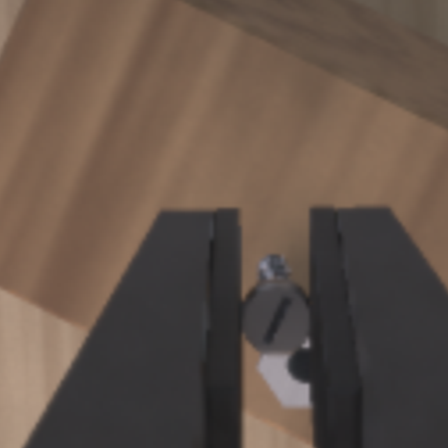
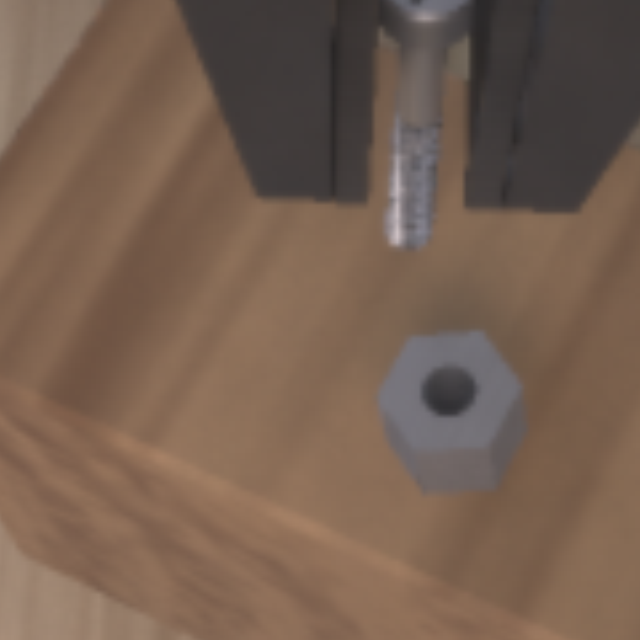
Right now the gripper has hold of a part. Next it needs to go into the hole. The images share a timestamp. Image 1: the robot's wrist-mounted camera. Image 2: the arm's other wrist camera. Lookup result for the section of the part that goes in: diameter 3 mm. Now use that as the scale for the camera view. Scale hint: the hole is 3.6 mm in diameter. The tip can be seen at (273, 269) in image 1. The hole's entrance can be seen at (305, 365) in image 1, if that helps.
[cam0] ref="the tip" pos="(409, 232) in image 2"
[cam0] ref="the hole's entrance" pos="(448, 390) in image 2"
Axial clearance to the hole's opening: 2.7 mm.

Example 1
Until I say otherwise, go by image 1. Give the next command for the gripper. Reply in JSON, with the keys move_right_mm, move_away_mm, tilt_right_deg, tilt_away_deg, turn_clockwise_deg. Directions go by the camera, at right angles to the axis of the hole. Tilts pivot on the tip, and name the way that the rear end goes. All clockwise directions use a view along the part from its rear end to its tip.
{"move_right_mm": 5.5, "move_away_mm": 8.8, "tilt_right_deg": -5, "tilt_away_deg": 10, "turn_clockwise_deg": 0}

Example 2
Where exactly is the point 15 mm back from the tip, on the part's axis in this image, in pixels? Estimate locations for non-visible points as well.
(275, 299)

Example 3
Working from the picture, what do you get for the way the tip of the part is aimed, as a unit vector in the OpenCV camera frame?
[0.00, 0.03, 1.00]

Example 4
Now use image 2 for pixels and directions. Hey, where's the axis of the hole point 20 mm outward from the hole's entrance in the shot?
(421, 240)

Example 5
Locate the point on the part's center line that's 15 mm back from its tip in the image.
(420, 81)

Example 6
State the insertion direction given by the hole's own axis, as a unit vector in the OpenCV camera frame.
[0.08, 0.49, 0.87]

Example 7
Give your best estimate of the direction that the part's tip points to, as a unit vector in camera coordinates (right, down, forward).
[-0.05, 0.61, 0.79]

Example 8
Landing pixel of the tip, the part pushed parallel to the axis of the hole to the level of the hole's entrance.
(413, 252)

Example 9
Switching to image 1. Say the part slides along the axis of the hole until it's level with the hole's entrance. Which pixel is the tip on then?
(276, 260)
